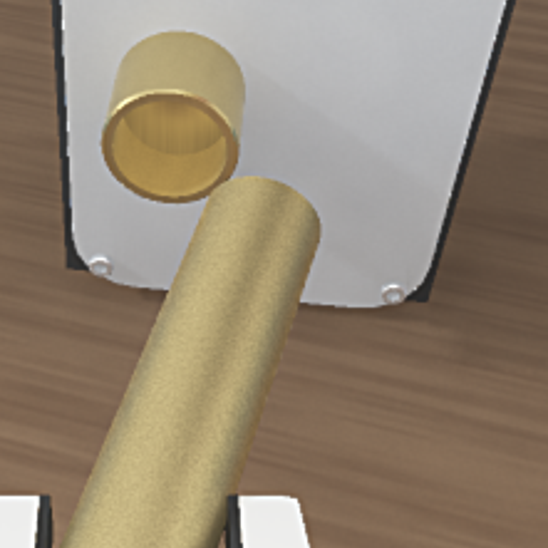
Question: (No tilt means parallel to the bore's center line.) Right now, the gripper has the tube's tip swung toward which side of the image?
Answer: Right

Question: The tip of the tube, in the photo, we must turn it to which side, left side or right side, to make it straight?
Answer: left

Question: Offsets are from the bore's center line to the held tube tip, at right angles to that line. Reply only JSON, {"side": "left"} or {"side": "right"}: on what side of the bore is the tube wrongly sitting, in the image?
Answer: {"side": "right"}

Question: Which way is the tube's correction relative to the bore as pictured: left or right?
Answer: Left

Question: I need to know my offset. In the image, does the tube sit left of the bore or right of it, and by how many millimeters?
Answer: Right of it, 14.8 mm

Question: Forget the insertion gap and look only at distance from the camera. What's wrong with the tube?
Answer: Too close to the camera.

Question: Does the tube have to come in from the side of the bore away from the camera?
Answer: No

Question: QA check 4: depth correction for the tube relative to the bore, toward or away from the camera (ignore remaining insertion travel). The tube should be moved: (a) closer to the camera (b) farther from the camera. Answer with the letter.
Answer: b

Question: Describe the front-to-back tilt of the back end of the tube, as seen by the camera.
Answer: Leaning away from the camera
